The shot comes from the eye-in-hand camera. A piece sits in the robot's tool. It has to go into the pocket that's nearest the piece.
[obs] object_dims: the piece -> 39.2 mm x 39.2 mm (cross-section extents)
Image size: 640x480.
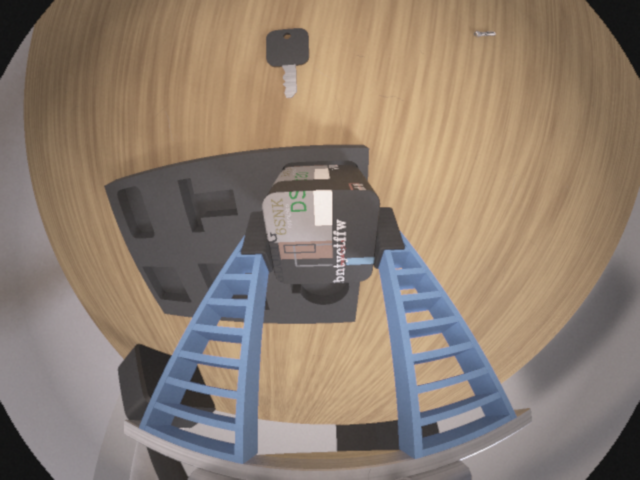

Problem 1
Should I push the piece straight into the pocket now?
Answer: Yes. It's lined up and straight, so push it straight in.
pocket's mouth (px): (321, 197)
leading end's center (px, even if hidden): (321, 203)
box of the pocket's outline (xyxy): [280, 160, 359, 231]
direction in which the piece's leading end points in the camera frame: [-0.01, -0.53, 0.85]
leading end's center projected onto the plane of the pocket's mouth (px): (321, 197)
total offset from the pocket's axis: 0.2 mm
